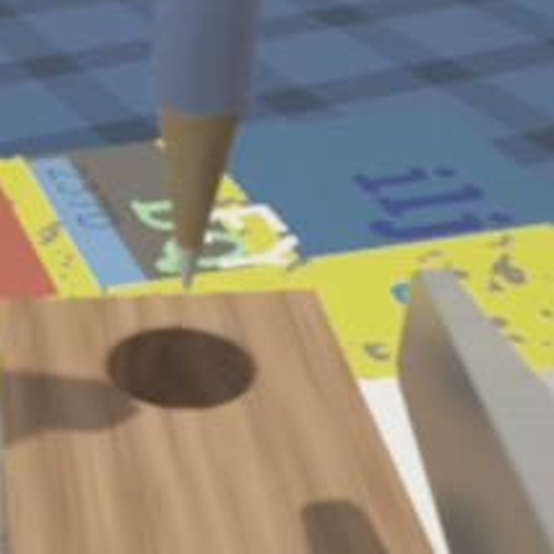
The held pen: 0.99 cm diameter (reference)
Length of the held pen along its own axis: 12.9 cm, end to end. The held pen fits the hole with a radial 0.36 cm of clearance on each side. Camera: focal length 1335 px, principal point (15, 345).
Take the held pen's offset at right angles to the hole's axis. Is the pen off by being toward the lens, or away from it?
Toward the lens, 8.8 mm.

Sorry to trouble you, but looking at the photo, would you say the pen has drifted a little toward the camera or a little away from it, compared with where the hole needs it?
toward

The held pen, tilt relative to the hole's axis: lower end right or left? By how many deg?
0°

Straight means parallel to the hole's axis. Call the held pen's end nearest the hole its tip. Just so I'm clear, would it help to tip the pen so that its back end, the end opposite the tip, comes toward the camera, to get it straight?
Yes
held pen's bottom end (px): (185, 288)
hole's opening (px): (180, 363)
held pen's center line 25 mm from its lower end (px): (204, 52)
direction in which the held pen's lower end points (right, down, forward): [-0.01, 0.87, 0.49]
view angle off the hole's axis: 56°
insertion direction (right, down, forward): [0.01, 0.83, 0.56]
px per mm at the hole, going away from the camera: 4.9
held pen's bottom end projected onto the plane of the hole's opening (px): (177, 408)
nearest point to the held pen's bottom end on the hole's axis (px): (188, 246)
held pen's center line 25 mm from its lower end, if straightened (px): (202, 59)
